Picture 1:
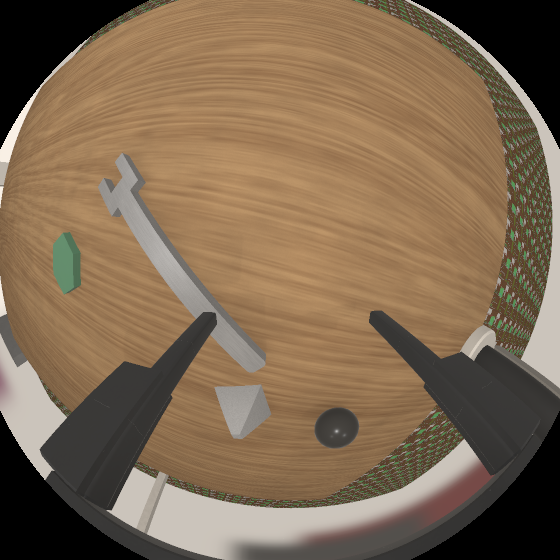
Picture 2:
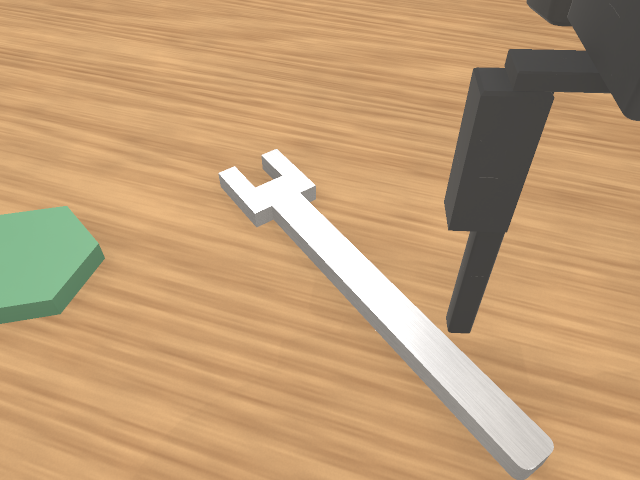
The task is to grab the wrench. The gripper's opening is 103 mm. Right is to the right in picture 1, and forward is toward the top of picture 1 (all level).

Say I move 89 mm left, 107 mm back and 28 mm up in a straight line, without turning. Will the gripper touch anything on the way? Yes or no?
No
